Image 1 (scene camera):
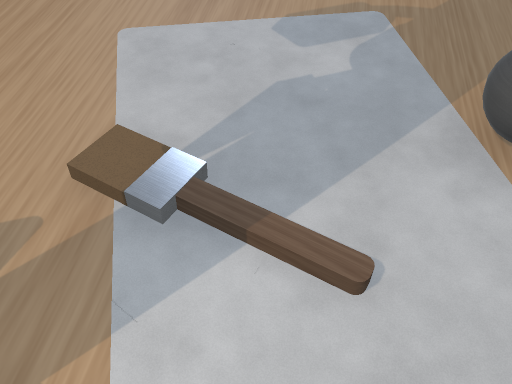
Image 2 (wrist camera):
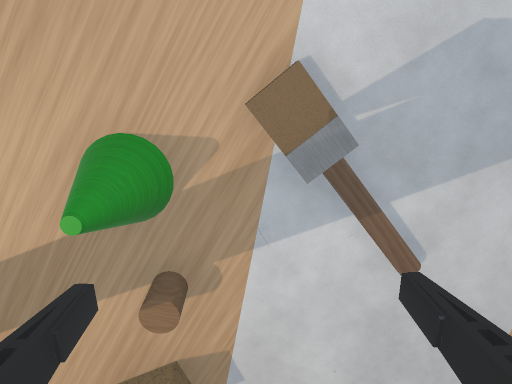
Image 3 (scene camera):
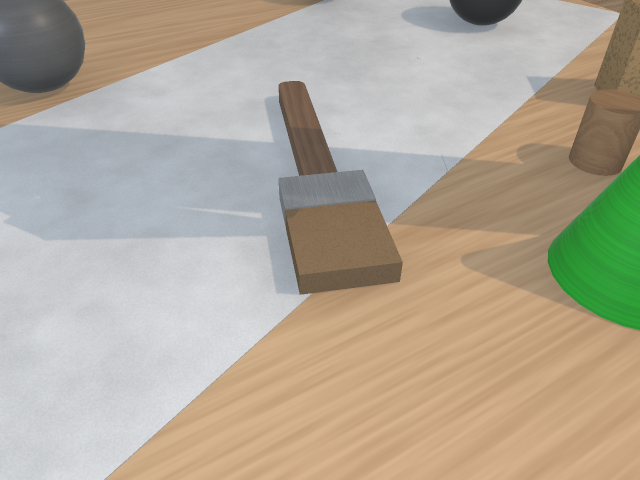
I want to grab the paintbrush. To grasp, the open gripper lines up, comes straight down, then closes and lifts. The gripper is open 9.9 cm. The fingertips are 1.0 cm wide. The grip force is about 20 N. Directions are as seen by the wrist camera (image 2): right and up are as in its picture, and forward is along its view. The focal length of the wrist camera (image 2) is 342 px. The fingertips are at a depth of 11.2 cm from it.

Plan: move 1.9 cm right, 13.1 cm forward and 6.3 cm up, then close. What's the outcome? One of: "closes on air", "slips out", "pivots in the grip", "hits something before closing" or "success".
hits something before closing

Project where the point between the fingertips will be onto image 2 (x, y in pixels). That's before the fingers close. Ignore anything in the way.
(279, 148)

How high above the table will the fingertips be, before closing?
0.8 cm

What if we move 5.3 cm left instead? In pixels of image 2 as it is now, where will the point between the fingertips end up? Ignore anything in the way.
(87, 291)

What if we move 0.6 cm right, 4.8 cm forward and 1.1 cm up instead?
(263, 238)

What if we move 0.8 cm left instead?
(226, 291)

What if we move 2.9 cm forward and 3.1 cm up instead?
(251, 194)

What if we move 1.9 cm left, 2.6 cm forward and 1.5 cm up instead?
(204, 234)

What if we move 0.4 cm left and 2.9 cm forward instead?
(240, 270)

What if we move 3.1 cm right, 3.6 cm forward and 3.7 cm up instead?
(323, 181)

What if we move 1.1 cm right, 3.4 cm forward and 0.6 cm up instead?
(276, 253)
